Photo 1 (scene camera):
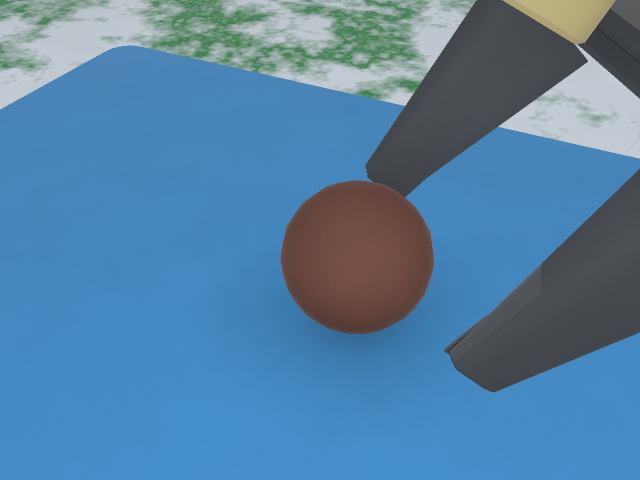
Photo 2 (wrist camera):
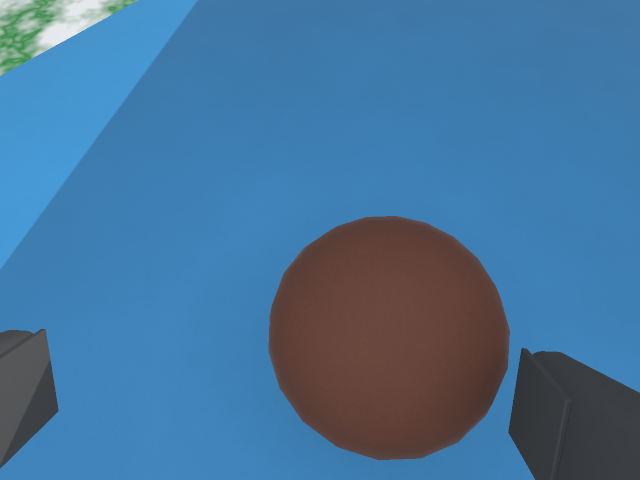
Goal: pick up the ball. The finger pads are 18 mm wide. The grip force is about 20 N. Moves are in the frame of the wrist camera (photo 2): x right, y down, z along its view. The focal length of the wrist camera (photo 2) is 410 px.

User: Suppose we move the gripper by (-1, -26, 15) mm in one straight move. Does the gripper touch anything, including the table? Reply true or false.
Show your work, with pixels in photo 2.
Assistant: Path of the gripper's tip: (278, 380) to (279, 243)
Height above the table: 38 mm to 38 mm
After 6 mm, a finger hits the ball at (506, 362).
Answer: true
